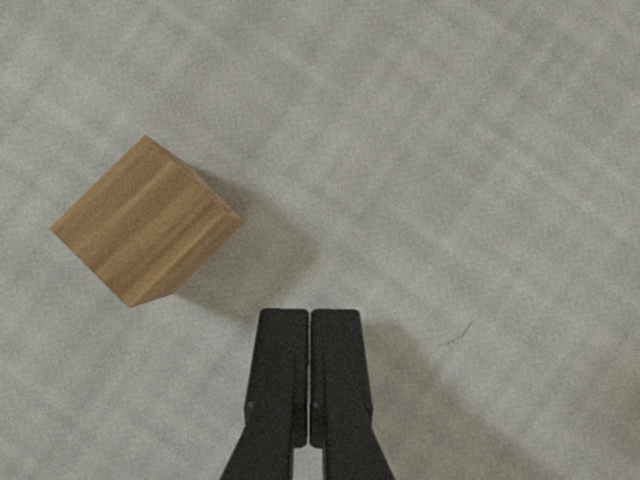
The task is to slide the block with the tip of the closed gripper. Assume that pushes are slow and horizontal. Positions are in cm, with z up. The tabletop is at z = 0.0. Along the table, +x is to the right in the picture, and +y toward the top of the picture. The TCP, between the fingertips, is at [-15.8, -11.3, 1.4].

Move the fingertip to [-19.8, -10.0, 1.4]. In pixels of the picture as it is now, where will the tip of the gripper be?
[128, 271]

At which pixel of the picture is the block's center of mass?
[160, 224]

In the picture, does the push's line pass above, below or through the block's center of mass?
Below it

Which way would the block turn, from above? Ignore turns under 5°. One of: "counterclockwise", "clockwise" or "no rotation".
clockwise
